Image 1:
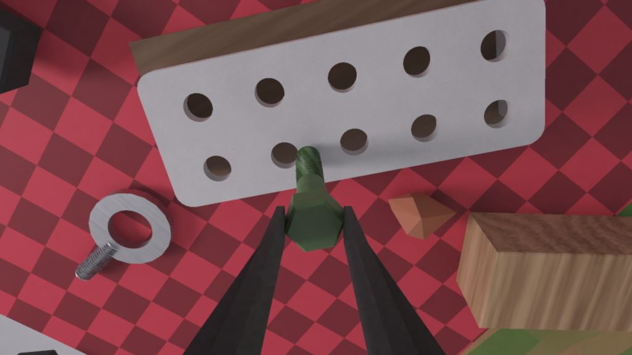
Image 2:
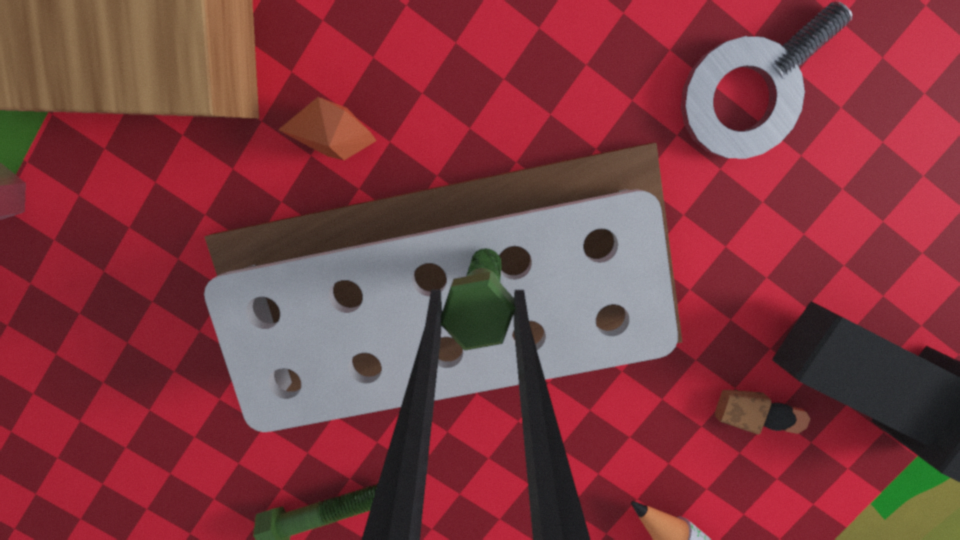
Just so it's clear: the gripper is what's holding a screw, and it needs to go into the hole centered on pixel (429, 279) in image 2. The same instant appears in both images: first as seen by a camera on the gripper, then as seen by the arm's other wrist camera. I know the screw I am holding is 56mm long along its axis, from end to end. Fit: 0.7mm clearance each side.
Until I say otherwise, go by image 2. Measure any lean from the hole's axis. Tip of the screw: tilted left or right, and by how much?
Right by 3°
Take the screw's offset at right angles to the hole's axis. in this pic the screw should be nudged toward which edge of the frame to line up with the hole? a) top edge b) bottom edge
b
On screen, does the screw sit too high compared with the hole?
Yes
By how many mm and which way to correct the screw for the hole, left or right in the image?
18.3 mm left
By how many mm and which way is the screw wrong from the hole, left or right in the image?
18.3 mm right
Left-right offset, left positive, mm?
-18.3 mm
